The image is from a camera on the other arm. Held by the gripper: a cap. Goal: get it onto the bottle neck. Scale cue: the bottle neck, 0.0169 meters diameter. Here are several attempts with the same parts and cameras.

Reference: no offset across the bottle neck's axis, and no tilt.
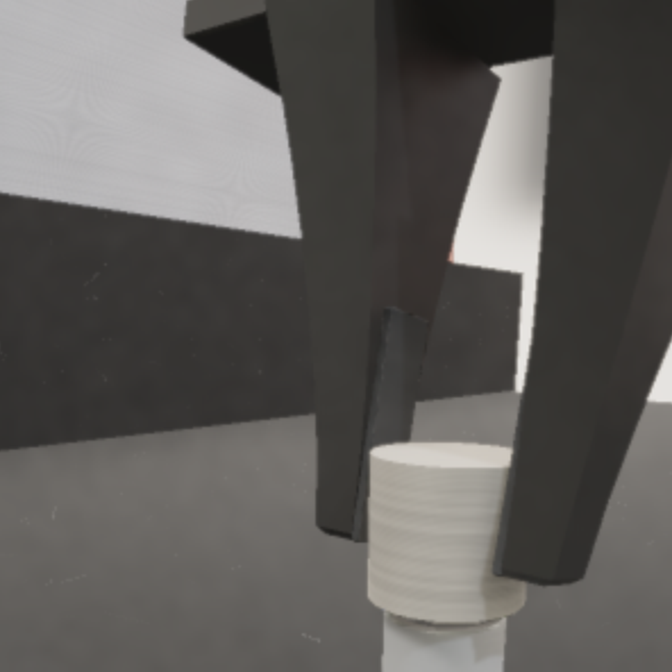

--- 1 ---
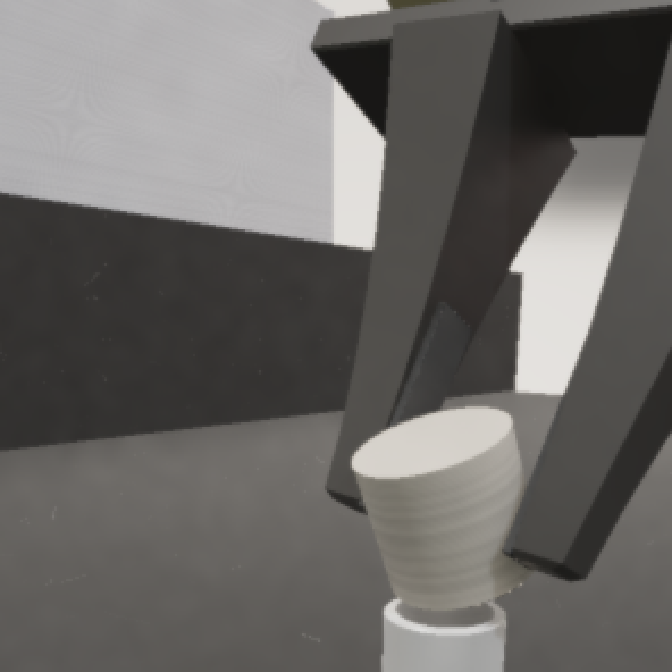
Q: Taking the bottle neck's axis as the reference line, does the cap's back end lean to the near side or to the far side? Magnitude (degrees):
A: 13.3° to the near side
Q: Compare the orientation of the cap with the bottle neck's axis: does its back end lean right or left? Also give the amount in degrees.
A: 16.3° left
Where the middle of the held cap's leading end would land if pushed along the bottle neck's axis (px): (464, 601)
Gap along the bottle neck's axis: 5 mm

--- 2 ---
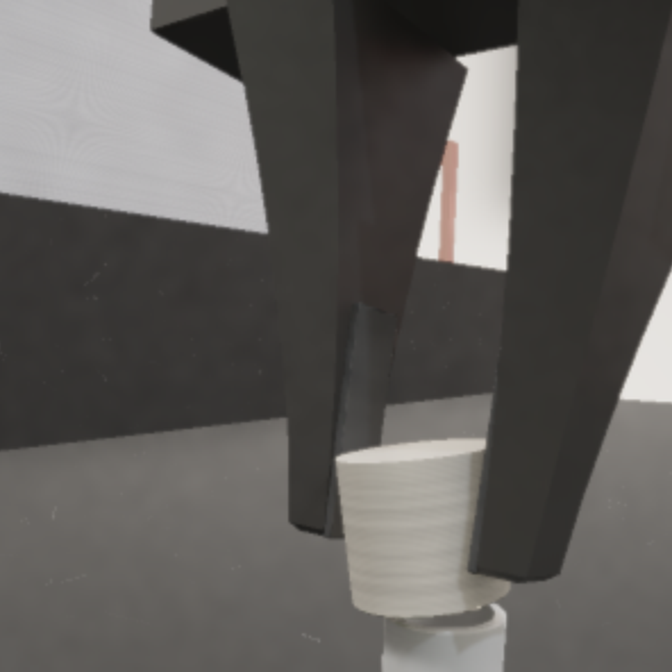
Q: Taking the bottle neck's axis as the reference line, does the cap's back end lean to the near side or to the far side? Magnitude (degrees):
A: 2.0° to the far side
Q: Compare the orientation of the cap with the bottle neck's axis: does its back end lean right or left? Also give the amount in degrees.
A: 7.5° left
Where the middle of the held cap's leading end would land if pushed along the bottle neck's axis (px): (430, 610)
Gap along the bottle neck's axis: 2 mm

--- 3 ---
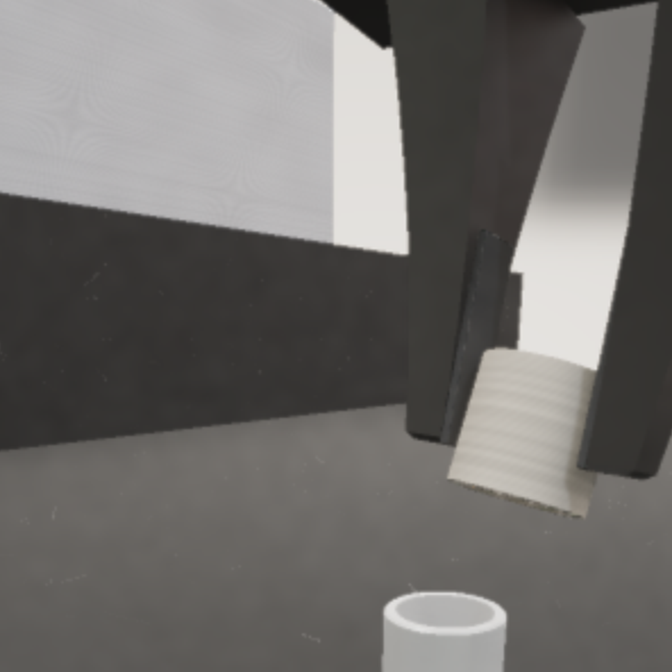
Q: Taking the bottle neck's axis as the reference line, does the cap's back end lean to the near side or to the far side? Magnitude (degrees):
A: 13.3° to the far side
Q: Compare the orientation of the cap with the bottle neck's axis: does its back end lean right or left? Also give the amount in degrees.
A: 13.2° right
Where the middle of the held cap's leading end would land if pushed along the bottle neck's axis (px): (509, 579)
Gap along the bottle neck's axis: 13 mm

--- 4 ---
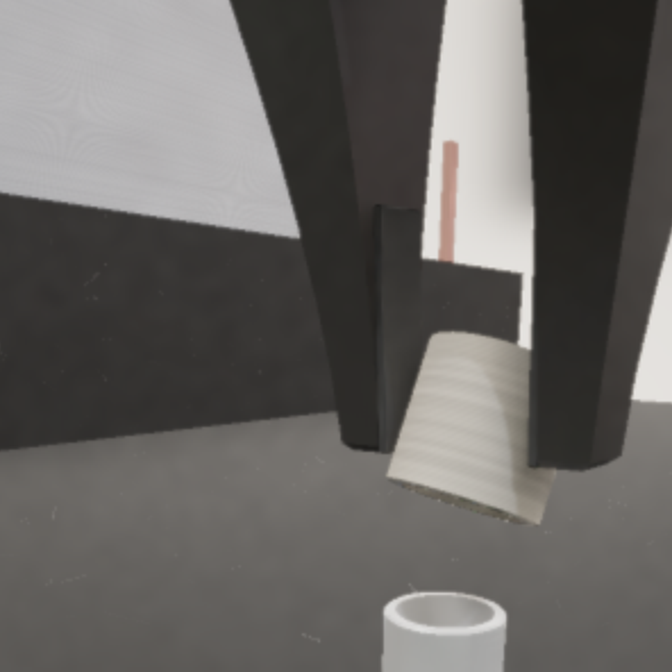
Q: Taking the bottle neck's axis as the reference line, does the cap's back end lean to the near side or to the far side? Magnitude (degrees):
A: 15.0° to the far side
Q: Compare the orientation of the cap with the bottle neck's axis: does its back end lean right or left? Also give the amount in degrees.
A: 15.0° right
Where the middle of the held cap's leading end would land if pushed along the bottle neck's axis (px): (456, 606)
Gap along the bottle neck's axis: 15 mm

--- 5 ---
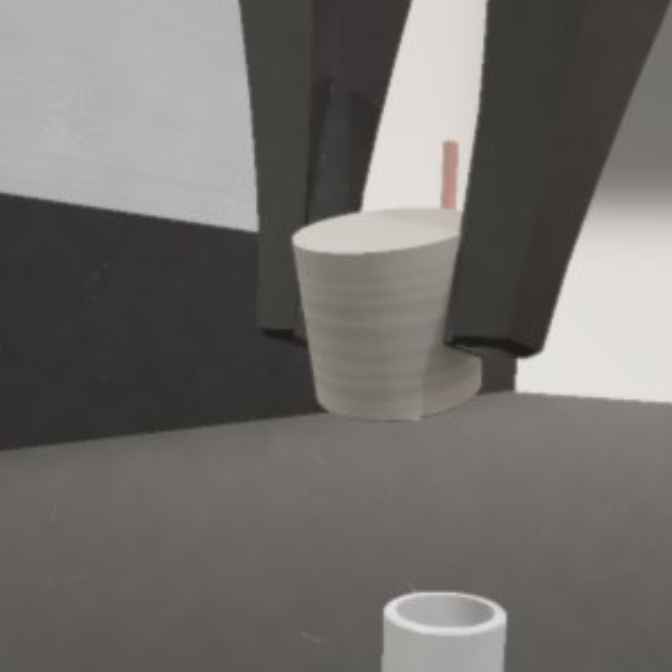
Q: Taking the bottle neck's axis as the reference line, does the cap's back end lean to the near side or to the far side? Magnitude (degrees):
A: 18.2° to the near side
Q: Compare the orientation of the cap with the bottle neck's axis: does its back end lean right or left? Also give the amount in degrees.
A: 6.2° left
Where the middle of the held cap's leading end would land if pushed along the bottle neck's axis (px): (393, 603)
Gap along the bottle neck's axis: 30 mm

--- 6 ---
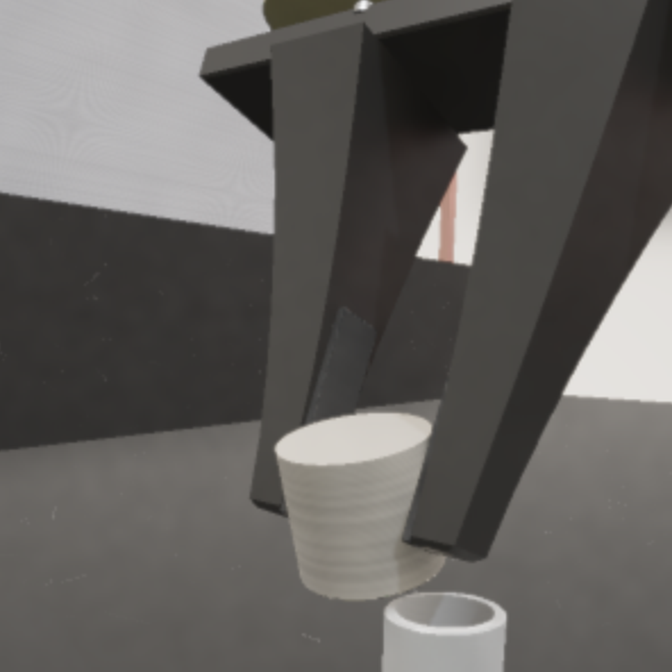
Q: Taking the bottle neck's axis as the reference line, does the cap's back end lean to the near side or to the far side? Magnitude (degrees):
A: 10.3° to the near side
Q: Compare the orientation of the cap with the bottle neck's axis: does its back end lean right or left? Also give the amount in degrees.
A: 8.3° left
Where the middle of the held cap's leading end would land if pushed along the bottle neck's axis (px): (372, 588)
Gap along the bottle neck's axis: 4 mm

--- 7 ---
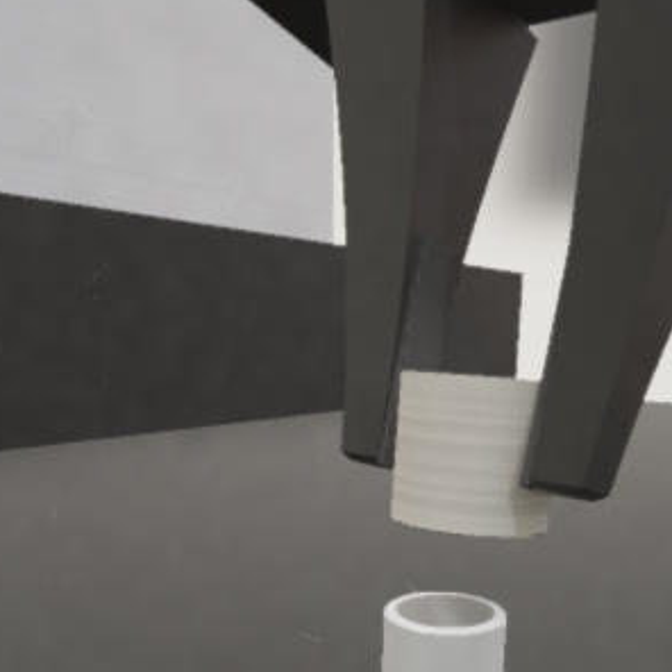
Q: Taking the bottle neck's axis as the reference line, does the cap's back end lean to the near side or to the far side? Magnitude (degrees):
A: 3.8° to the far side
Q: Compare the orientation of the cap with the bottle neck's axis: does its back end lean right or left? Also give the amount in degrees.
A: 2.3° right
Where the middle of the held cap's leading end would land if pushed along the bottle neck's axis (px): (464, 602)
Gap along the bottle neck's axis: 12 mm
